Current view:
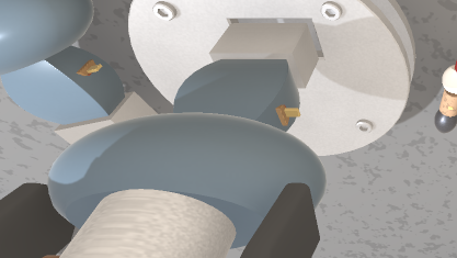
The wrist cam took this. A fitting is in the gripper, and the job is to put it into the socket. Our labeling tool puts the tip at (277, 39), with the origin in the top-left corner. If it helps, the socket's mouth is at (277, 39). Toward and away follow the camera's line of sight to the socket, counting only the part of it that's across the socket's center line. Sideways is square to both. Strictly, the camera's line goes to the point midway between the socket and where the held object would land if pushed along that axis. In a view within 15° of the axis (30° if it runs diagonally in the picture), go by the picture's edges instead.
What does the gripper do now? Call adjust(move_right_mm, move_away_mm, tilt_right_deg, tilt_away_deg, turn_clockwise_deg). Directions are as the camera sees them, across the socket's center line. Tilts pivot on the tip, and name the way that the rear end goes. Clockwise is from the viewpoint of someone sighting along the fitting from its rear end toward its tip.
adjust(0.0, 0.0, 0, 0, 0)
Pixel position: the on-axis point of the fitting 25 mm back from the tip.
(240, 102)
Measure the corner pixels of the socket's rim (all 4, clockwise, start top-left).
(228, 19), (310, 19), (323, 58), (246, 58)
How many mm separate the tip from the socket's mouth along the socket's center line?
0.1 mm
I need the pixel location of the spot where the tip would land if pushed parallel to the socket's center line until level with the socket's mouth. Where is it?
(277, 39)
